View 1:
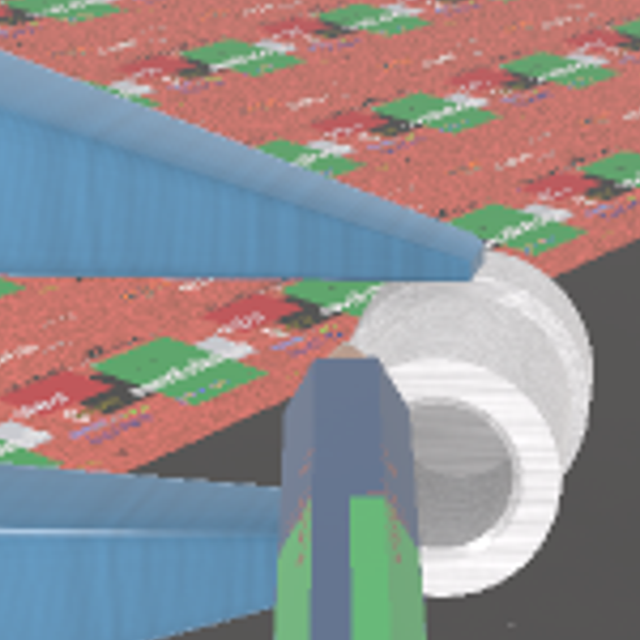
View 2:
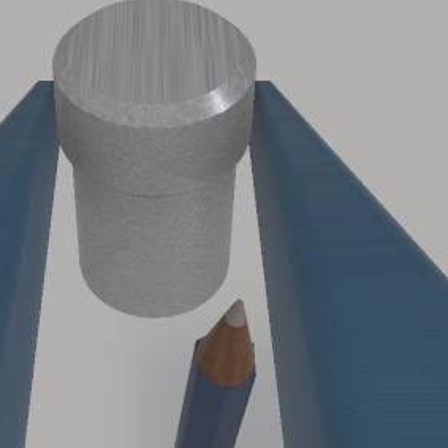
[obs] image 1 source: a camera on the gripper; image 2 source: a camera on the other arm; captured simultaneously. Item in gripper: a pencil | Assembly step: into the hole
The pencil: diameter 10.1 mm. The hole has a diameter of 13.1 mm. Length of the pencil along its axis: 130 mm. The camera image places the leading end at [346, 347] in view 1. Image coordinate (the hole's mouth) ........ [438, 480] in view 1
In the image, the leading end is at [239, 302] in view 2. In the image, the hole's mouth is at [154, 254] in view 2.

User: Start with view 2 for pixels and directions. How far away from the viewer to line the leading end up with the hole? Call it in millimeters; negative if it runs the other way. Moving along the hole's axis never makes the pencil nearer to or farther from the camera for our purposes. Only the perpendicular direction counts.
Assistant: 7.2
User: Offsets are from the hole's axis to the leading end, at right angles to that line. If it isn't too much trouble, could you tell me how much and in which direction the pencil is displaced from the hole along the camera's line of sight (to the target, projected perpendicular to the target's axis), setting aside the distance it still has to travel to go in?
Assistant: 7.2 mm toward the camera
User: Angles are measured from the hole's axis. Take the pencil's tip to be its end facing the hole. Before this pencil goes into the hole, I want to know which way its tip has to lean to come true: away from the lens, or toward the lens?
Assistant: Away from the lens
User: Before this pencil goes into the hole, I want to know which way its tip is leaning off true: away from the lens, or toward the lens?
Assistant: Toward the lens
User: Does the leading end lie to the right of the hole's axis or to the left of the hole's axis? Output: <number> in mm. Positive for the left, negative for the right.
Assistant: -12.1
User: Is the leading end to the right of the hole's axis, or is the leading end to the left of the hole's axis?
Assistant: Right
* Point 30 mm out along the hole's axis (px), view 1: [403, 597]
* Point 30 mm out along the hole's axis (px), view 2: [154, 377]
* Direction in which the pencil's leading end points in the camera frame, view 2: [0.07, -0.72, -0.69]
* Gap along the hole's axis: 0.2 mm
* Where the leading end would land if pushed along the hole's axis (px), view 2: [239, 301]
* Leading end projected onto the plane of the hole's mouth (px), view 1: [346, 346]
